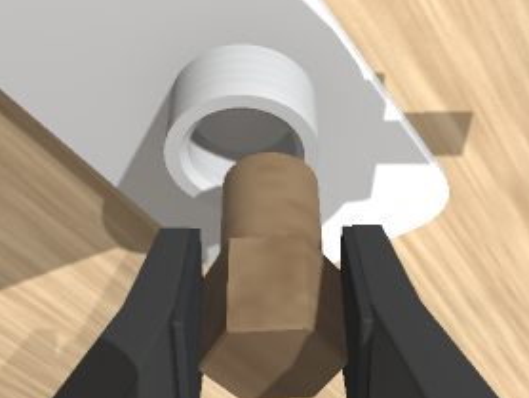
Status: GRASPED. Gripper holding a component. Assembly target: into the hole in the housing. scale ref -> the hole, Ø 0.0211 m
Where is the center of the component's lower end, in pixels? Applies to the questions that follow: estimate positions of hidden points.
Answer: [270, 180]
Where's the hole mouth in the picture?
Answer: [242, 157]
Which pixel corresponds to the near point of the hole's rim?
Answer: [241, 114]
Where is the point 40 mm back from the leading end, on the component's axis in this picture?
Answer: [272, 360]
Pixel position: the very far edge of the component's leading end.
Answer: [269, 206]
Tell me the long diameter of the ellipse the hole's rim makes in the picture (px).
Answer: 109 px
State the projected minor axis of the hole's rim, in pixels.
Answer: 81 px
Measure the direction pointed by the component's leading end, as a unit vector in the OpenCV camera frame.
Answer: [-0.01, -0.75, 0.66]
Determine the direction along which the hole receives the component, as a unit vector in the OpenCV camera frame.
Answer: [-0.01, -0.75, 0.66]
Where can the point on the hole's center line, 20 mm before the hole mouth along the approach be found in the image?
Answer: [240, 233]
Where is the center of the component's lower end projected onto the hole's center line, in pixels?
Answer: [241, 179]
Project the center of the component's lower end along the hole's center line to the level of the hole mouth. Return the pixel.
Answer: [269, 158]
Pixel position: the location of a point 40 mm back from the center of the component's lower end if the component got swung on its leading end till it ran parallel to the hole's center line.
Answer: [272, 360]
